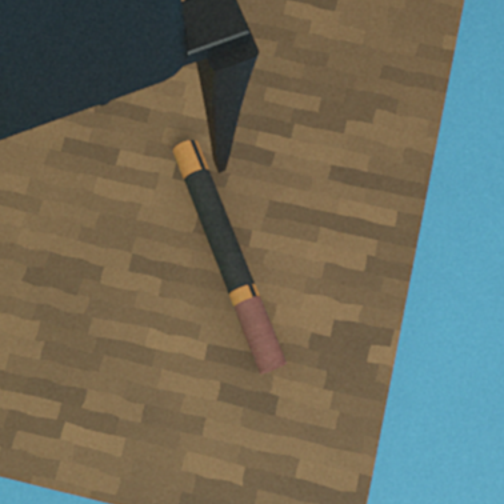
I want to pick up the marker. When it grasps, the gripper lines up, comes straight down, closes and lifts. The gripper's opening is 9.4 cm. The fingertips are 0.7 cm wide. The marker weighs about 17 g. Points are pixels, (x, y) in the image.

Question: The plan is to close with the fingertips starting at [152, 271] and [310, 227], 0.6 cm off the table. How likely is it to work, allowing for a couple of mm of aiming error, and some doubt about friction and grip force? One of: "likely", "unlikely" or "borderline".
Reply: likely
